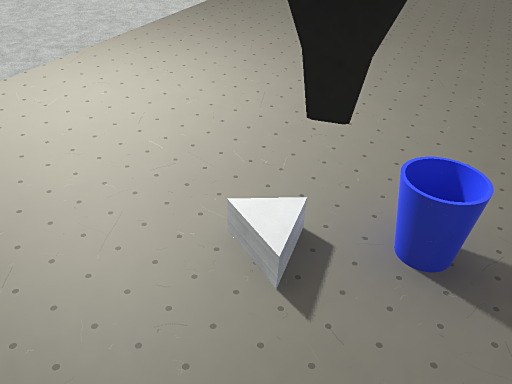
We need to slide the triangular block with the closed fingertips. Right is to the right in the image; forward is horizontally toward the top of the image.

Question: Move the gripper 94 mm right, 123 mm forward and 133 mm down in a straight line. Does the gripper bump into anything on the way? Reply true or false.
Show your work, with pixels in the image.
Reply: Path of the gripper's tip: (329, 117) to (405, 209)
Height above the table: 190 mm to 57 mm
After 187 mm, a finger hits the cup at (422, 181).
Answer: true
